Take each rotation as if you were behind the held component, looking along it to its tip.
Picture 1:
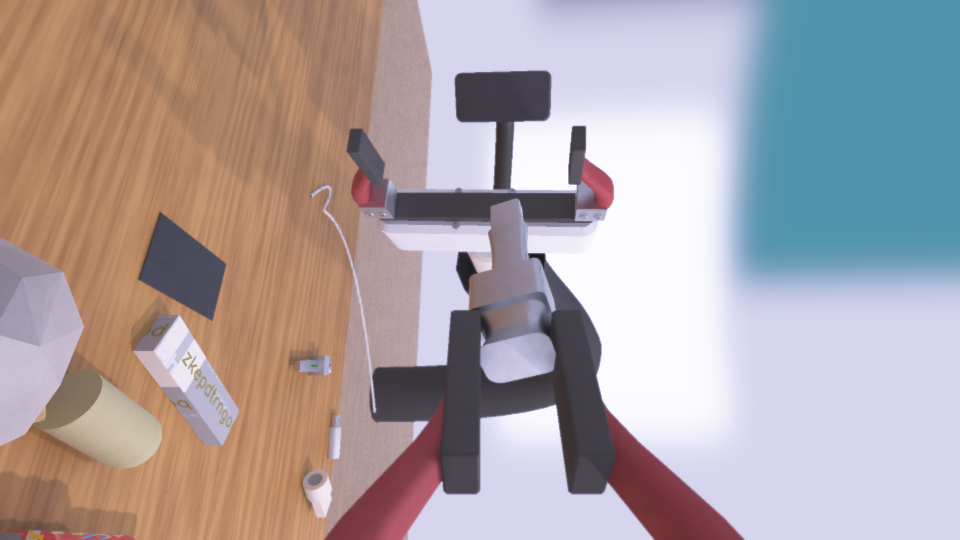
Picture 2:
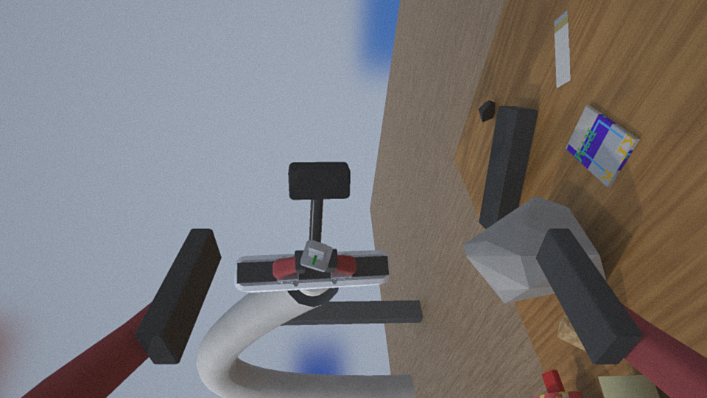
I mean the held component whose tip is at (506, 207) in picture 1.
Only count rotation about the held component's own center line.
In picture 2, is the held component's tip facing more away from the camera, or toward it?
toward

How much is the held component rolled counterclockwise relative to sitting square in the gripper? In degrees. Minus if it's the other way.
19
